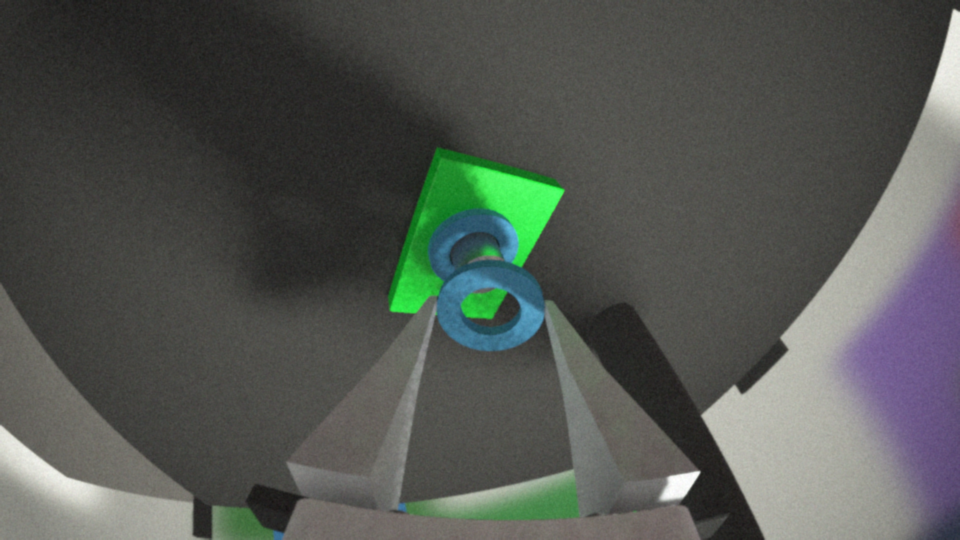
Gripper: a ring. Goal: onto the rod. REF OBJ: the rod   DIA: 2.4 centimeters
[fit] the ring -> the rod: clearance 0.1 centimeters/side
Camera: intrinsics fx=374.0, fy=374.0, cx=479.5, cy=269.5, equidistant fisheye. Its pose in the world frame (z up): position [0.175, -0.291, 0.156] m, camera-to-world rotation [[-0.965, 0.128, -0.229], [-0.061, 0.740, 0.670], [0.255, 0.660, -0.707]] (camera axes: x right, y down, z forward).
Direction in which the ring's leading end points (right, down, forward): [0.03, -0.54, 0.84]
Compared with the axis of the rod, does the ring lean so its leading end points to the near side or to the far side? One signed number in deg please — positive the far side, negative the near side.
15
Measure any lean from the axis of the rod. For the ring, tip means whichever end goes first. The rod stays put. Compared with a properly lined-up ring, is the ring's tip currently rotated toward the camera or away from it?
The tip is rotated 15° away from the camera.
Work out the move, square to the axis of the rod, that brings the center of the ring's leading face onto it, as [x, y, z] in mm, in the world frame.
[-1.8, -0.4, 0.0]
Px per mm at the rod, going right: 2.2
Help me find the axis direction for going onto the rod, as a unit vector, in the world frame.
[0.00, 0.00, -1.00]
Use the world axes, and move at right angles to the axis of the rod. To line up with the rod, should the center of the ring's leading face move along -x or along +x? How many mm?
-x, 1.8 mm
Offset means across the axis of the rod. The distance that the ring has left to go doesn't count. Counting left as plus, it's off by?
1.8 mm
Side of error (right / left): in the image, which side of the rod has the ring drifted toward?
Left
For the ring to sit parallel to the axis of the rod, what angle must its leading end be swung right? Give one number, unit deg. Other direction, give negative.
-13
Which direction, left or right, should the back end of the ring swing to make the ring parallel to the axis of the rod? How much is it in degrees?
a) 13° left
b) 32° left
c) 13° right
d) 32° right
c
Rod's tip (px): (484, 277)
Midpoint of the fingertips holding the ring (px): (490, 302)
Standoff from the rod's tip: 16.6 mm
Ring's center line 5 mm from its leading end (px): (490, 311)
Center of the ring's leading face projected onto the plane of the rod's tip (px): (480, 278)
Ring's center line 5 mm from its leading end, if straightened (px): (493, 312)
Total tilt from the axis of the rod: 19°
